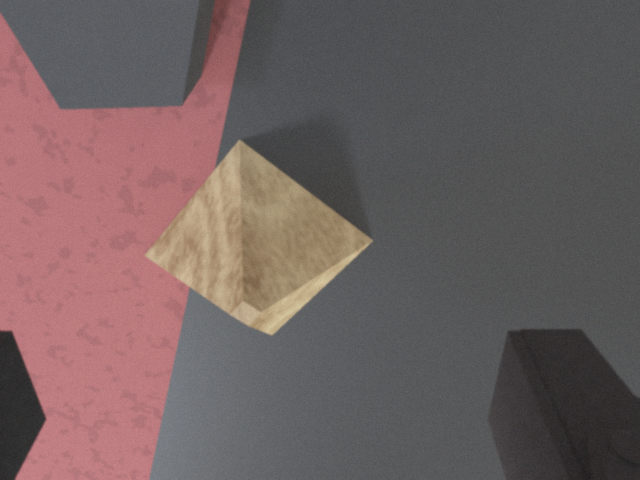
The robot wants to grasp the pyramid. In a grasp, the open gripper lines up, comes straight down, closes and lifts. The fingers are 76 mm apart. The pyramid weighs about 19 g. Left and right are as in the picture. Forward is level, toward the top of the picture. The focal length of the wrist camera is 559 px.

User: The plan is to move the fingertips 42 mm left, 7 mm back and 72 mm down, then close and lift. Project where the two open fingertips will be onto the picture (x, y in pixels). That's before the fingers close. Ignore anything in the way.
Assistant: (1, 203) and (273, 203)

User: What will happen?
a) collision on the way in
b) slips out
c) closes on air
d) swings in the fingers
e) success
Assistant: a
